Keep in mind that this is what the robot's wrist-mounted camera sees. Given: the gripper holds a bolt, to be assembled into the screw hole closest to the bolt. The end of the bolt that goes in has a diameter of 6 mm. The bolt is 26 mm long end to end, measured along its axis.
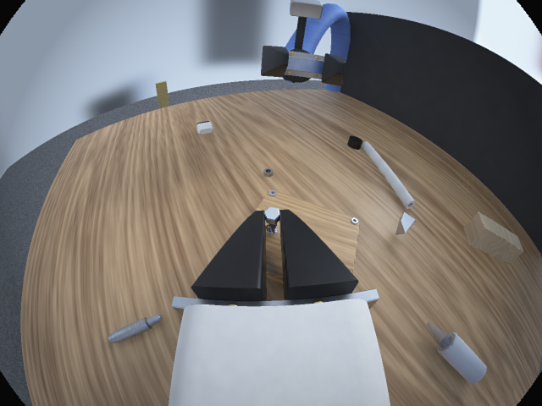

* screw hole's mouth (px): x=270, y=227
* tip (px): x=273, y=230
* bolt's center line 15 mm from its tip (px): x=272, y=221
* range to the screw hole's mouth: 15.0 cm
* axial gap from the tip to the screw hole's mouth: 1.7 mm
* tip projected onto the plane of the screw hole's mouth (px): x=272, y=232
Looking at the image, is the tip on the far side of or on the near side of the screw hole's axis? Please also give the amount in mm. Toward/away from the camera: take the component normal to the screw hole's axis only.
3.7 mm to the near side
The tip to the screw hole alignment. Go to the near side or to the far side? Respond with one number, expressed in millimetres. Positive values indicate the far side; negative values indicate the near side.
3.7
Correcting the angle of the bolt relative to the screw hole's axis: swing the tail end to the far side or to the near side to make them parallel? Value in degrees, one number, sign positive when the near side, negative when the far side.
-12
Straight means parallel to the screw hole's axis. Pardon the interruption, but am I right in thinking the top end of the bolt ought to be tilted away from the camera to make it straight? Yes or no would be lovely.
Yes
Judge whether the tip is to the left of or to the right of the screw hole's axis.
right
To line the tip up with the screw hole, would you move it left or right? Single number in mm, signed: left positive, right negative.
2.0
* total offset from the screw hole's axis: 4.2 mm
